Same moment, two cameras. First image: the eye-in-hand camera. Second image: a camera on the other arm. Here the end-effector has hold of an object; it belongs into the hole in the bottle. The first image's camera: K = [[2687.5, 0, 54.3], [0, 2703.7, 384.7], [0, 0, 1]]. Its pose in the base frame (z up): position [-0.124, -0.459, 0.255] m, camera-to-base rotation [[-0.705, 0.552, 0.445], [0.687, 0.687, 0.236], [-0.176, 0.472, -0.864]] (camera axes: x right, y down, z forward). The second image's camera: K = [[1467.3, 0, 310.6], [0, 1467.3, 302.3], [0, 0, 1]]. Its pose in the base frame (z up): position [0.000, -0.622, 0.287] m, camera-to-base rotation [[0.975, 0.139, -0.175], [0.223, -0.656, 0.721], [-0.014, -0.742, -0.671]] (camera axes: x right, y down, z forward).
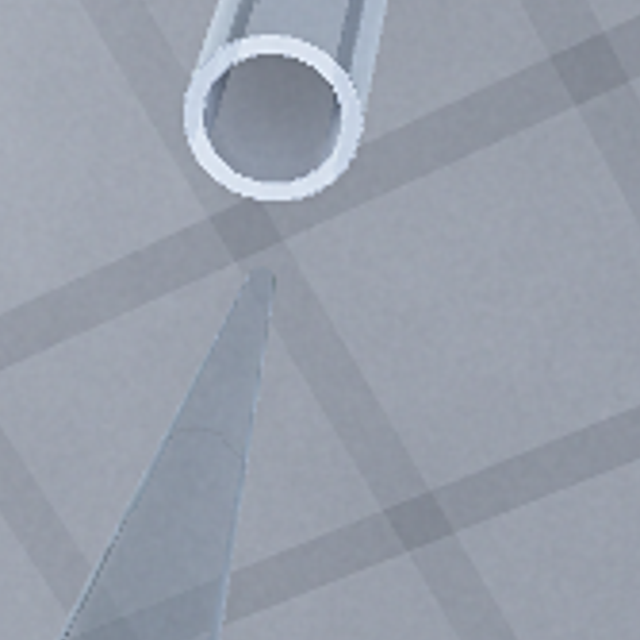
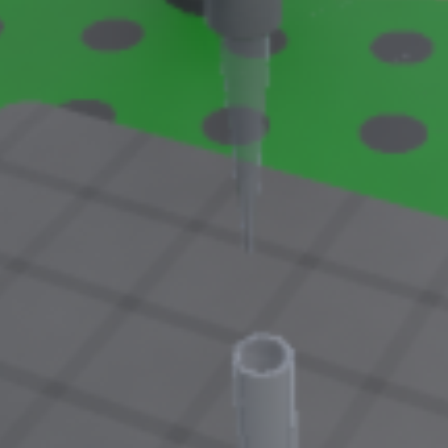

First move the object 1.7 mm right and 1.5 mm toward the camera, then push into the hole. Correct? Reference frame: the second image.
Yes. It's already straight, so go ahead.
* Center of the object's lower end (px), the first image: (261, 280)
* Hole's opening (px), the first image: (272, 119)
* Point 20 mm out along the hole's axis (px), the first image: (239, 240)
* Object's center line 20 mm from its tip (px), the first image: (208, 440)
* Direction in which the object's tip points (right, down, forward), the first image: [0.21, -0.48, 0.85]
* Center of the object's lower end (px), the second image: (248, 250)
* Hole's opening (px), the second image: (262, 355)
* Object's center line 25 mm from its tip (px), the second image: (246, 146)
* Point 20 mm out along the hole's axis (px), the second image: (259, 281)
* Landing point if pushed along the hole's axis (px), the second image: (254, 350)
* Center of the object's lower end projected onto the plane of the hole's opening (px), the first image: (303, 112)
